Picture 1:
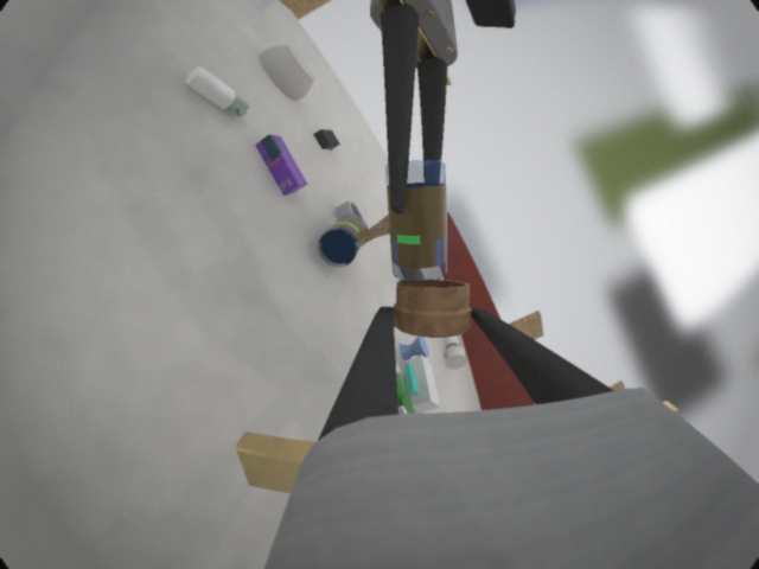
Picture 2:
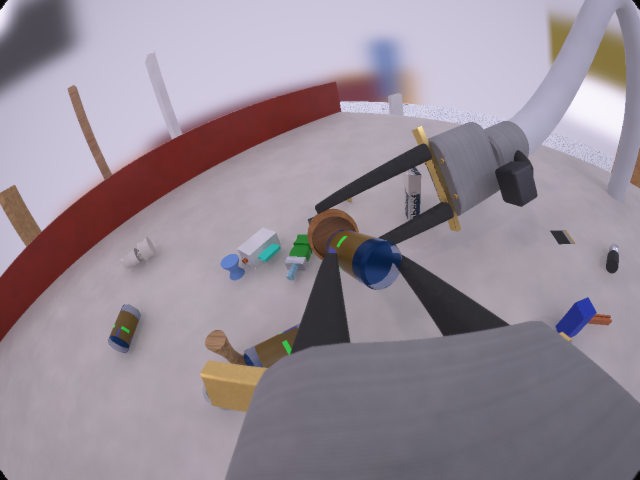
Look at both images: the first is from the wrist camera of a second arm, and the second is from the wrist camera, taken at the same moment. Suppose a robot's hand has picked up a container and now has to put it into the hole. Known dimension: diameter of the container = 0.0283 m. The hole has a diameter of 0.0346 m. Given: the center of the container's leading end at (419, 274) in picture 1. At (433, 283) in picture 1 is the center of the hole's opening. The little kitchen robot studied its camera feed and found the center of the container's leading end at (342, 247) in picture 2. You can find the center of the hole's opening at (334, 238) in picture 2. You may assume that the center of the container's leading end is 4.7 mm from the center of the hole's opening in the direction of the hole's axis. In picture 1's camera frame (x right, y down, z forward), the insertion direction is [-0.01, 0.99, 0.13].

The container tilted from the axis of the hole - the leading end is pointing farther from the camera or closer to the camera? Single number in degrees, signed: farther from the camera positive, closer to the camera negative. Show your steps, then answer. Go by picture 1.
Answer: If it were straight, the container would be seen about 85° from end-on
It's seen about 68° from end-on
Its back end leans 85 - 68 = 17° closer to the camera, so its leading end points farther from the camera
Answer: 17

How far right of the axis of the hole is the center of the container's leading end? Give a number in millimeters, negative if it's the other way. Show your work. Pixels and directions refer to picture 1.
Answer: Leading end at (419, 274), hole at (433, 283)
Gap along the axis ≈ 4.7 mm
Pushed straight in, it lands at (419, 283)
Its miss has a component of 13.6 px left
Scale that way ≈ 1.9 px/mm
Offset = 13.6 / 1.9 = 7.2 mm
Answer: -7.2

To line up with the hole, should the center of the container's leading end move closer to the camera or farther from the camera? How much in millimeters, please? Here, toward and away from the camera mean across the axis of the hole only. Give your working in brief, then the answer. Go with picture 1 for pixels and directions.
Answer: Picture 1: leading end at (419, 274), hole at (433, 283)
Picture 2: leading end at (342, 247), hole at (334, 238)
Let g be the gap along the axis, d the offset away from picture 1's camera, and s the offset to the right in picture 1
s ≈ -7.2 mm
In picture 1 it looks 4.3 mm out along the axis: 0.99 g + 0.12 d = 4.3
In picture 2 it looks 2.4 mm across the axis (right is positive): -1.0 d + 0.08 s = 2.4
Solving: g = 4.7 mm, d = -3.0 mm
Answer: Farther, 3.0 mm

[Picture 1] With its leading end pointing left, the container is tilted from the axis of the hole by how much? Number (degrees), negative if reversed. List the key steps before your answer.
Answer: Leading end at (419, 274)
50 mm back along its center line: (415, 176)
If it were straight, that would be at (421, 179)
The difference has a component of 4.3 px left
At about 2.01 px/mm, that's 4.3 / 2.01 = 2.1 mm
Its back end leans asin(2.1 / 50) = 2° that way, so its leading end points right
Answer: -2
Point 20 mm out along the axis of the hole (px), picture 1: (434, 245)
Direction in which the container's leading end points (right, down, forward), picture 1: [0.08, 0.91, 0.40]
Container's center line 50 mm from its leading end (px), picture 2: (377, 263)
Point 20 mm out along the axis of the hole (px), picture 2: (337, 245)
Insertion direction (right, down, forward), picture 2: [-0.03, -0.22, 0.98]
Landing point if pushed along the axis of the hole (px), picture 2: (341, 246)

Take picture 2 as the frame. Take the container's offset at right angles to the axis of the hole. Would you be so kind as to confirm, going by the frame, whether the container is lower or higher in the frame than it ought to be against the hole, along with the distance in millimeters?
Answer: Lower, 5.8 mm

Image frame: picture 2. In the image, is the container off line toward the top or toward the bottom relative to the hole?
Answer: Toward the bottom
